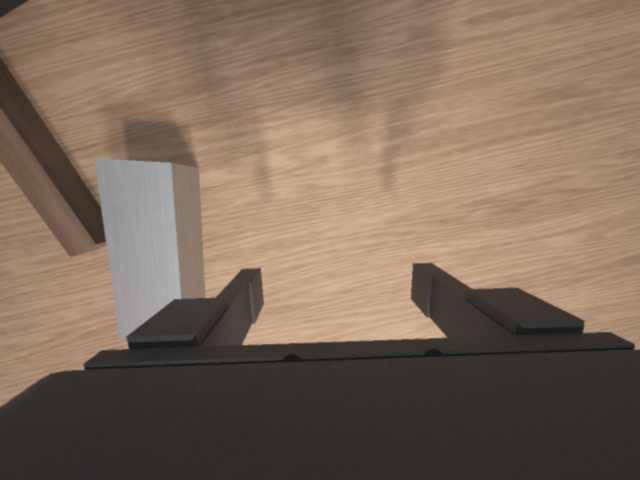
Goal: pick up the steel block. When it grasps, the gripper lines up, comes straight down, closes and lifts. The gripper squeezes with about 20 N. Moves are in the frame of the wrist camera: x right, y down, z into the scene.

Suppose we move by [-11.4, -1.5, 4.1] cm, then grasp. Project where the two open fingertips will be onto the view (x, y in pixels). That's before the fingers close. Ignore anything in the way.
[117, 253] and [230, 250]

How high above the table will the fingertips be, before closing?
2.1 cm

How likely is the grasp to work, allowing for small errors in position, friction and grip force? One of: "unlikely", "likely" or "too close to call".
likely
